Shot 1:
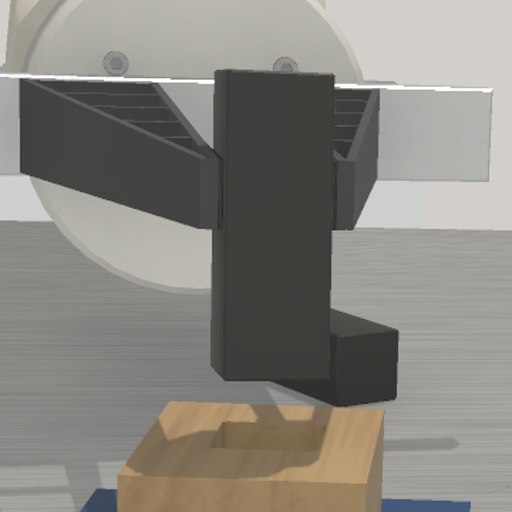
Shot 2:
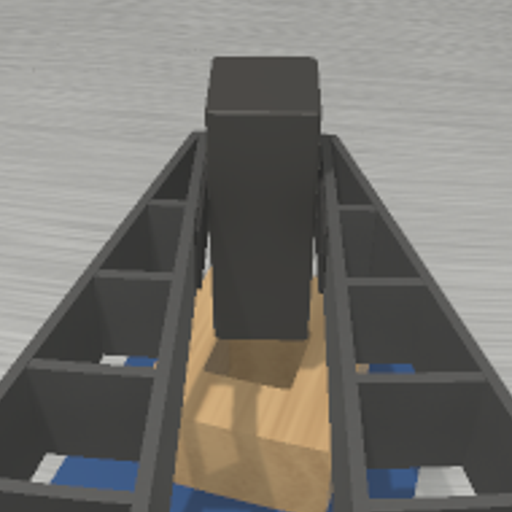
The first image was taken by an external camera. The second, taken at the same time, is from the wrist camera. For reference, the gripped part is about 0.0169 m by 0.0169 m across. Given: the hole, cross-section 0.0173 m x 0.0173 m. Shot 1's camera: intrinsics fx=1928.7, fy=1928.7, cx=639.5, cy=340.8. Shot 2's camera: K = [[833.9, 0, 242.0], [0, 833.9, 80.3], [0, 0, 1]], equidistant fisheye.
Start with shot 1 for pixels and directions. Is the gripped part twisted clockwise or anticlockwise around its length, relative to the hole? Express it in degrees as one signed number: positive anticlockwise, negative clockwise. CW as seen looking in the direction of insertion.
15
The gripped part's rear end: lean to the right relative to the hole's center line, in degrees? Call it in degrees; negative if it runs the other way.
0
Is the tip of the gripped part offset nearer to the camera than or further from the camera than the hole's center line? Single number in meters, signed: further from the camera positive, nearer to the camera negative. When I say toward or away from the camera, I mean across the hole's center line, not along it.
-0.0008
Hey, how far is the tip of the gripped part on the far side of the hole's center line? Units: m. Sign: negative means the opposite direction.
-0.0008
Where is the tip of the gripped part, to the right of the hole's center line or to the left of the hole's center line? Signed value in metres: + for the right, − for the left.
-0.0002
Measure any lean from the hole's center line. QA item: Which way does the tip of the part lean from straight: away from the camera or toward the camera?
The tip leans 5° toward the camera.
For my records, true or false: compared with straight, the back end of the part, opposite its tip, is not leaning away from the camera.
False
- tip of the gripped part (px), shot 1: x=268, y=373
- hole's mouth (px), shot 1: x=268, y=436
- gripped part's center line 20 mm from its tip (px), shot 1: x=270, y=251
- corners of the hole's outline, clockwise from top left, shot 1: x=223, y=421, x=326, y=424, x=317, y=451, x=207, y=447
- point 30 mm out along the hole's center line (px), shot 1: x=272, y=255
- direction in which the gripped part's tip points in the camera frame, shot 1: [-0.04, 0.99, 0.12]
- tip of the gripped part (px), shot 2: x=261, y=307
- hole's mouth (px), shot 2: x=258, y=350
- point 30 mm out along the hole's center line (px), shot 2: x=262, y=226
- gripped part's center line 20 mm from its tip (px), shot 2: x=262, y=226
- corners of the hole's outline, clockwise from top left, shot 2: x=230, y=314, x=312, y=331, x=290, y=391, x=201, y=370
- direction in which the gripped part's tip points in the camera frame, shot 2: [0.01, 0.86, 0.51]
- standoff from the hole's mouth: 0.0106 m
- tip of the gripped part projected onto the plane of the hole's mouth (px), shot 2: x=260, y=348
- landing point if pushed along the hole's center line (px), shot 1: x=267, y=437
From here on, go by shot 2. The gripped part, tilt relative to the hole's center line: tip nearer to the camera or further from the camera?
further
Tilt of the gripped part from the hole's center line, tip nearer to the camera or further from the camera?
further
